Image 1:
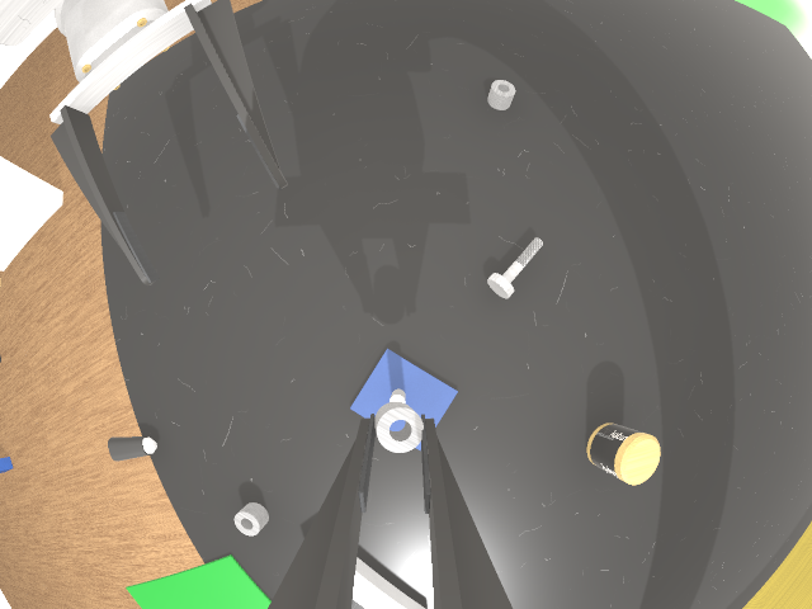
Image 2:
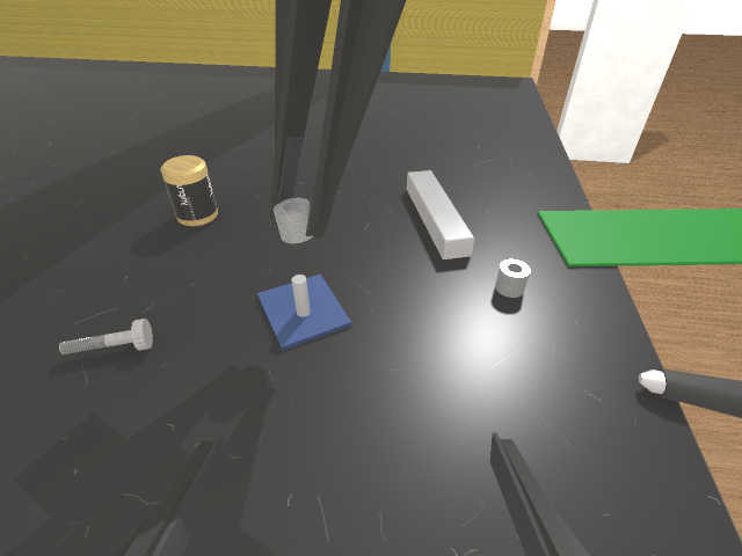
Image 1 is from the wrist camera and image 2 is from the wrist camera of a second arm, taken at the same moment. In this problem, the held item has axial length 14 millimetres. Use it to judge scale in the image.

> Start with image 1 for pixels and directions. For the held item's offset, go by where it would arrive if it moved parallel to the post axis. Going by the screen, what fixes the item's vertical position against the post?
Bring it higher
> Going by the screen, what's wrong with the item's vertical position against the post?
It's low
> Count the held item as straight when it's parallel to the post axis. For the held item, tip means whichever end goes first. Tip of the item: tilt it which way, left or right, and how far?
9° to the right
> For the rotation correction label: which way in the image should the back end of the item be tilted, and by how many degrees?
Left, 9°
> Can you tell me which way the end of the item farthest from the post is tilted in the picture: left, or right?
Right
